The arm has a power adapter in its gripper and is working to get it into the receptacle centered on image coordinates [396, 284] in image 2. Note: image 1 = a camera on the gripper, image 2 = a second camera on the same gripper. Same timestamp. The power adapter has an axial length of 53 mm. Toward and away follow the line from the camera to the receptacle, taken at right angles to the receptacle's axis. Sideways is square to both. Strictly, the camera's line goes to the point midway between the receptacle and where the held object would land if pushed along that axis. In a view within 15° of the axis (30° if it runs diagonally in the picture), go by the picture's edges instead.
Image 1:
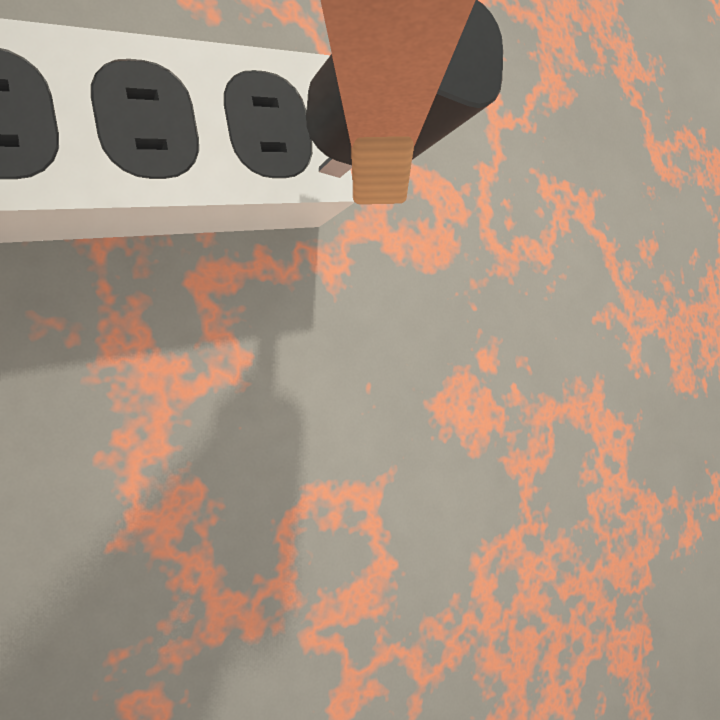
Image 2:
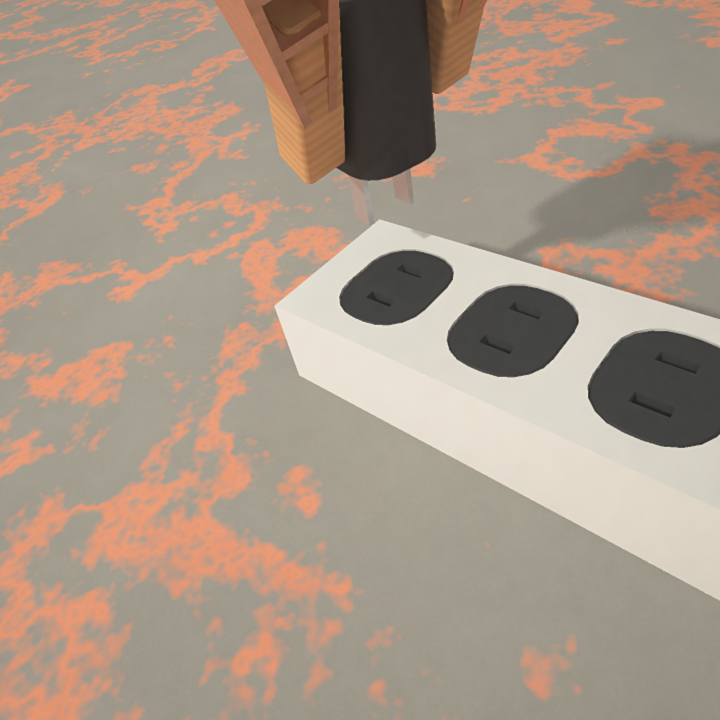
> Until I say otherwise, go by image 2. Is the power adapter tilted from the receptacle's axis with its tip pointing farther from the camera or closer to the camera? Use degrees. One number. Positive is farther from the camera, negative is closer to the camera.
1
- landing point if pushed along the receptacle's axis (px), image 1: x=312, y=167
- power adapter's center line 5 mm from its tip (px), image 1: x=338, y=142
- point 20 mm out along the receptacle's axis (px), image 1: x=297, y=88

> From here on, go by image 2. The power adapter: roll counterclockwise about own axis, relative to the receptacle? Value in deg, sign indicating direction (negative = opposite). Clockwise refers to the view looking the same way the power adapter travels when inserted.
-16

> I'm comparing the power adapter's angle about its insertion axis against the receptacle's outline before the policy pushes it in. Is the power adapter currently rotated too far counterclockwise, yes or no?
No.
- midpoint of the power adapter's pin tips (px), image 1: x=330, y=150
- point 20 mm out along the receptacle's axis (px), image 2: x=385, y=216
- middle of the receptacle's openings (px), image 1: x=269, y=124
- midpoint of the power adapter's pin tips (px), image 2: x=385, y=211
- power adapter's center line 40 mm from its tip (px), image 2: x=360, y=46

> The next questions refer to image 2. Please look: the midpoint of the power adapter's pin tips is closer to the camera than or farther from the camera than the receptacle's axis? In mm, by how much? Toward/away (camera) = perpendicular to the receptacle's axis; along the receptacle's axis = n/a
farther, 16 mm

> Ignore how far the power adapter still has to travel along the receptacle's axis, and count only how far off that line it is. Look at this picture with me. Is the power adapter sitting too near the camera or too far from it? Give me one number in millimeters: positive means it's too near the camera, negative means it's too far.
-16 mm

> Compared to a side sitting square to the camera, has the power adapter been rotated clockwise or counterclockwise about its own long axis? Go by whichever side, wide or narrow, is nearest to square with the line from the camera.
counterclockwise
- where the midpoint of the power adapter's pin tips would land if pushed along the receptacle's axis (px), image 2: x=391, y=248
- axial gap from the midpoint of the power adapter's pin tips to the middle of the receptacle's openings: 12 mm

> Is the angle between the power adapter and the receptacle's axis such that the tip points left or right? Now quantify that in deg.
left, 1 deg
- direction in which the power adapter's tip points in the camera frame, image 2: [0.16, 0.69, 0.70]
